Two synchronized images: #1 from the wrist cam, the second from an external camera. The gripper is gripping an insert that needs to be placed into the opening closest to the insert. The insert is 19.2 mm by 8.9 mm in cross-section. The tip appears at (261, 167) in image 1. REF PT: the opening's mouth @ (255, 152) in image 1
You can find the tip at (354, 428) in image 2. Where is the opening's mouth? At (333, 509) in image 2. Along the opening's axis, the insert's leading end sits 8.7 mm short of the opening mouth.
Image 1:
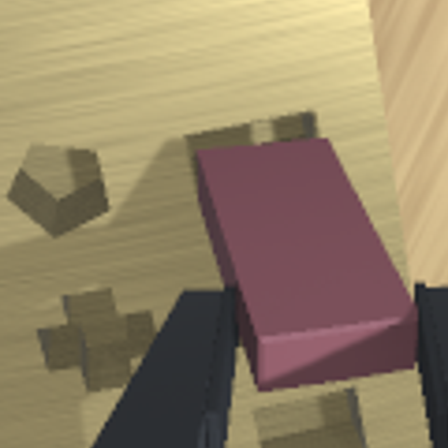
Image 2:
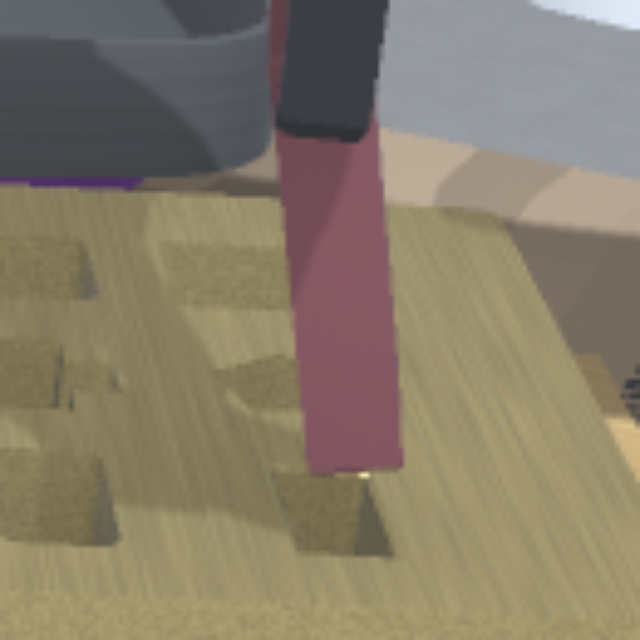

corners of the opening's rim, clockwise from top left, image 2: (273, 466), (365, 470), (397, 555), (301, 551)
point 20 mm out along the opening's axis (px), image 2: (359, 319)
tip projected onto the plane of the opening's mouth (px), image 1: (254, 147)
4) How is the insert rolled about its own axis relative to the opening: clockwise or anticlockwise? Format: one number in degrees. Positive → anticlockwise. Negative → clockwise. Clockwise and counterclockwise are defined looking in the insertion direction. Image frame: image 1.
-8
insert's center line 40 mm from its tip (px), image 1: (334, 343)
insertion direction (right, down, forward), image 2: [-0.05, 0.91, 0.41]
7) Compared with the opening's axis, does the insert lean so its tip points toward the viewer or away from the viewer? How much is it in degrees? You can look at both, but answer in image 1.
toward, 12°
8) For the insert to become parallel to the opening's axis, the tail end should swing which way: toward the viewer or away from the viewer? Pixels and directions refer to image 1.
toward
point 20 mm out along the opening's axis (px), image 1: (274, 202)
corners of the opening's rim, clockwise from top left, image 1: (187, 137), (312, 113), (321, 167), (198, 191)
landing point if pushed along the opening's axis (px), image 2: (343, 510)
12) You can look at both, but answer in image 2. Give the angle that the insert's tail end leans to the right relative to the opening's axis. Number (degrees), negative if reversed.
-11
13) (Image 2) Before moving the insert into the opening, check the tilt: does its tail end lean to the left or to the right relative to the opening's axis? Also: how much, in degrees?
left, 11°
